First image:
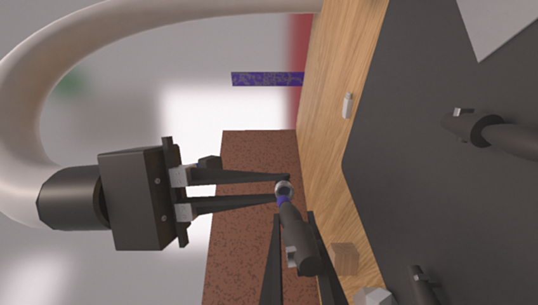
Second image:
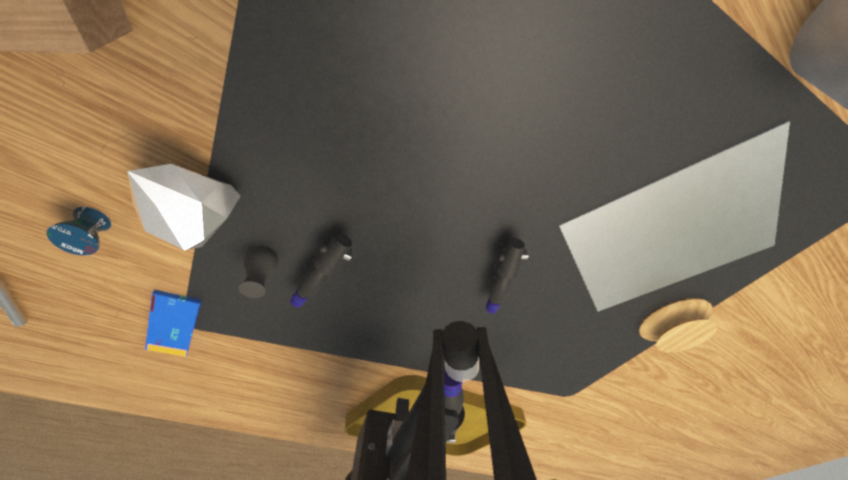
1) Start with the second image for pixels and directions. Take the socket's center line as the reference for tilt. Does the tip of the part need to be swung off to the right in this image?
No.
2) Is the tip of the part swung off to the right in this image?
Yes.
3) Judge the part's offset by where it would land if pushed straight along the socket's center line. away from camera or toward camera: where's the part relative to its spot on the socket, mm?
toward camera, 1.7 mm
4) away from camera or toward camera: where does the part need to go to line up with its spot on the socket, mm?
away from camera, 1.7 mm
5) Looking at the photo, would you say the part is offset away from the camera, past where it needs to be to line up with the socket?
No
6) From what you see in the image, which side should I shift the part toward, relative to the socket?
The right
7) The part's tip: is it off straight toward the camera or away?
Toward, by 6°.
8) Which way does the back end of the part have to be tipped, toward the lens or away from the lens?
Toward the lens
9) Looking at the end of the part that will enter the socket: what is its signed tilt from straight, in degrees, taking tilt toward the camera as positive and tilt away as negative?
6°
